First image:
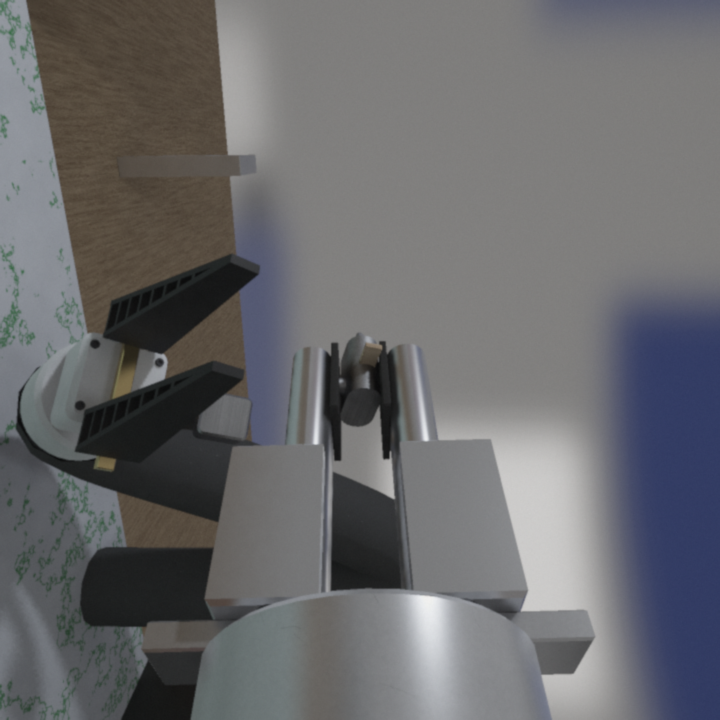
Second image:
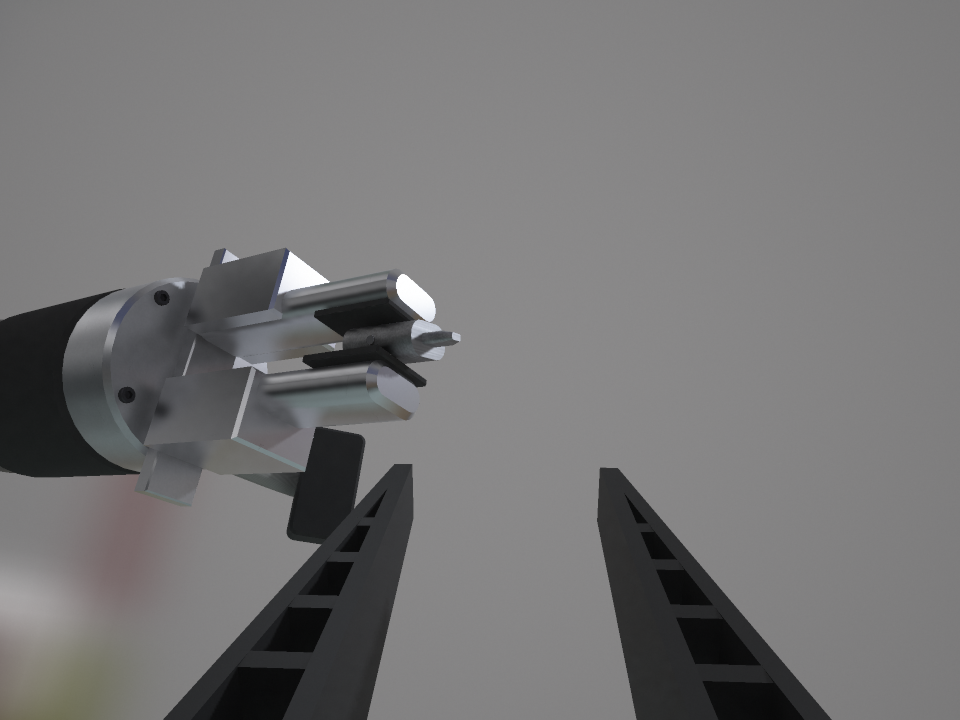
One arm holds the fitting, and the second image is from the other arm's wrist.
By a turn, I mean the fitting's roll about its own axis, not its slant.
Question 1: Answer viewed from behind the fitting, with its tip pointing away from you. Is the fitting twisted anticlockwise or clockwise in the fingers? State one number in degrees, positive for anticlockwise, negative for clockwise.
-17
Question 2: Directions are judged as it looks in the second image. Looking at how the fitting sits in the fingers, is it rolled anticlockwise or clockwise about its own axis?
anticlockwise
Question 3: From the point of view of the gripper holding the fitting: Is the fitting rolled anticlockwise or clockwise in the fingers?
clockwise
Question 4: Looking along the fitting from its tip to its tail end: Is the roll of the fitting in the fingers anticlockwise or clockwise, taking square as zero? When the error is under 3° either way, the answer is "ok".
anticlockwise
